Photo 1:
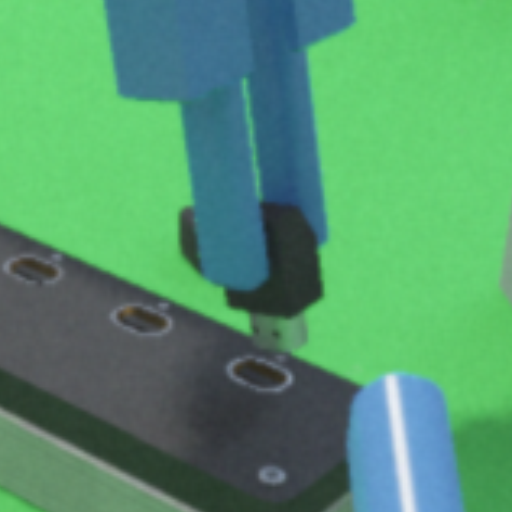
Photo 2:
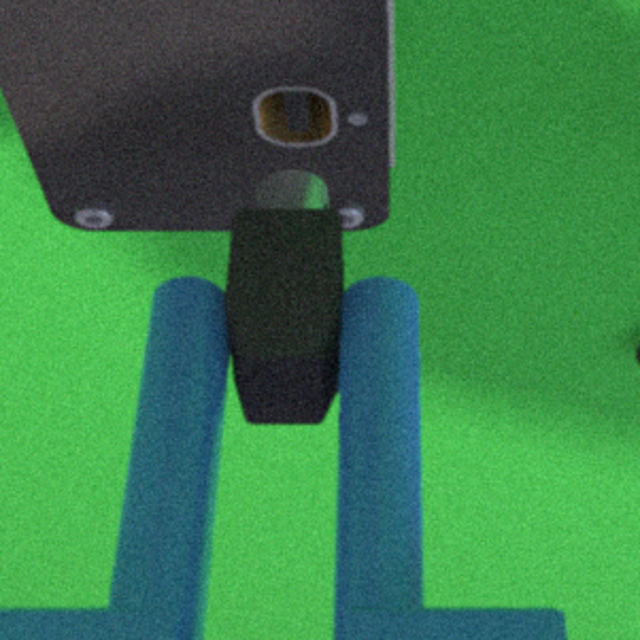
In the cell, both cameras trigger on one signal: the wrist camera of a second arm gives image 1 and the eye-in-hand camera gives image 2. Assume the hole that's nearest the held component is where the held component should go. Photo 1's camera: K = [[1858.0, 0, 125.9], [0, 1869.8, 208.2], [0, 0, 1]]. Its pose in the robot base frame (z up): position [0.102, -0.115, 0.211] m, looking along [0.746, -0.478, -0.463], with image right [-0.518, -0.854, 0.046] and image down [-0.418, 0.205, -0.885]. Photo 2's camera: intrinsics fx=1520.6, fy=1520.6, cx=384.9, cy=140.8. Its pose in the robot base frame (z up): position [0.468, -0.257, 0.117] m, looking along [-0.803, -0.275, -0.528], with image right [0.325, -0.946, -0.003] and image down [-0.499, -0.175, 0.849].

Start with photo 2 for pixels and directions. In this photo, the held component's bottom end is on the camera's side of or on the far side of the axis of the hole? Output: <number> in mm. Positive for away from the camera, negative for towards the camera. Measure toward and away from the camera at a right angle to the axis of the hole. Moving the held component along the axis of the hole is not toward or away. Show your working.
Photo 2: tip at (293, 203), hole at (295, 117)
Photo 1: tip at (280, 342), hole at (259, 374)
Let g be the gap along the axis, d the offset away from photo 2's camera, and s the offset to the right in photo 2
s ≈ 0.2 mm
In photo 2 it looks 9.3 mm out along the axis: 0.84 g + 0.54 d = 9.3
In photo 1 it looks 6.0 mm out along the axis: 0.84 g - 0.32 d + 0.43 s = 6.0
Solving: g = 8.5 mm, d = 3.9 mm
=> 3.9
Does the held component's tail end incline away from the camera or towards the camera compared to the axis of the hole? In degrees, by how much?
Towards, 14 deg
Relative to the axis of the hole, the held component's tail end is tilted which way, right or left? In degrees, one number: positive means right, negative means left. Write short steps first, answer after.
Tip at (293, 203)
20 mm back along its center line: (284, 348)
If it were straight, that would be at (286, 374)
The difference has a component of 2.9 px left
At about 9.98 px/mm, that's 2.9 / 9.98 = 0.3 mm
Its tail end leans asin(0.3 / 20) = 1° that way, so its tip points right
=> -1
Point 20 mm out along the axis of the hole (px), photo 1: (268, 279)
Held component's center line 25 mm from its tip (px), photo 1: (263, 212)
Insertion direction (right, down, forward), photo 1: [-0.05, 0.89, 0.46]
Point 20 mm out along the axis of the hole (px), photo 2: (288, 281)
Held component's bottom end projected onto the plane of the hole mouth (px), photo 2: (296, 136)
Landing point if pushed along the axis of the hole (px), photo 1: (276, 382)
